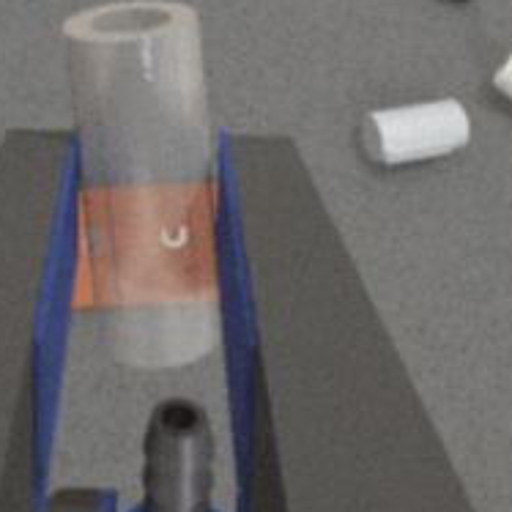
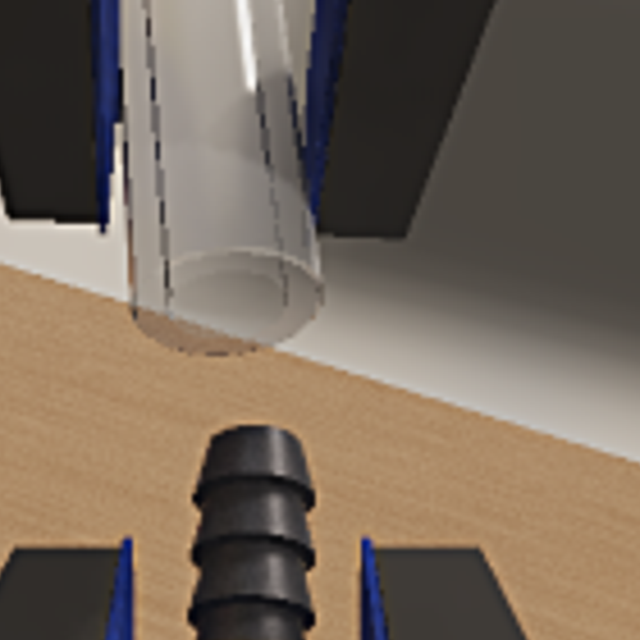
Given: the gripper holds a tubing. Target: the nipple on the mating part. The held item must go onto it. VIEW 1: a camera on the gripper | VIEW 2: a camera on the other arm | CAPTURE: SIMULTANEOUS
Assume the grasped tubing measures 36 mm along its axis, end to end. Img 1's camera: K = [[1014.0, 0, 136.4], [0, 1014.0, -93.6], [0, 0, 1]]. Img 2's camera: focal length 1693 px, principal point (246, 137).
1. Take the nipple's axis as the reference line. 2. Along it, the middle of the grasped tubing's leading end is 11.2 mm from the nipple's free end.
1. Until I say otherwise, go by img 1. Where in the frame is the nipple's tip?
(179, 417)
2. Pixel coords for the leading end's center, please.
(161, 330)
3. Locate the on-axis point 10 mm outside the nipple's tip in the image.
(181, 339)
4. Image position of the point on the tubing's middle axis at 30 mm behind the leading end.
(135, 73)
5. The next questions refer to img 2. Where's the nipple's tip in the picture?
(255, 446)
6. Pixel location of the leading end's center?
(227, 306)
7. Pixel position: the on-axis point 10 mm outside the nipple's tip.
(258, 321)
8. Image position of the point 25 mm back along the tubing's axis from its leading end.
(202, 52)
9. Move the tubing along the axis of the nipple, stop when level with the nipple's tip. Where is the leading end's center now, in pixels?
(222, 444)
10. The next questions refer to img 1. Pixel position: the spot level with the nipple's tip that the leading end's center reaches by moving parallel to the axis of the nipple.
(159, 416)
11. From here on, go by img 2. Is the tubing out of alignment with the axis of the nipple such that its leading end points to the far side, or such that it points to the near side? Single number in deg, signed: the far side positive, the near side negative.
-2
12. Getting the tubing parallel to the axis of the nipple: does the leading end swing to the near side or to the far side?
Far side
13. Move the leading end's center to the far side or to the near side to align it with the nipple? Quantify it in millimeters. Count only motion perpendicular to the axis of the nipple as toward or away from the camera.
Far side, 0.1 mm
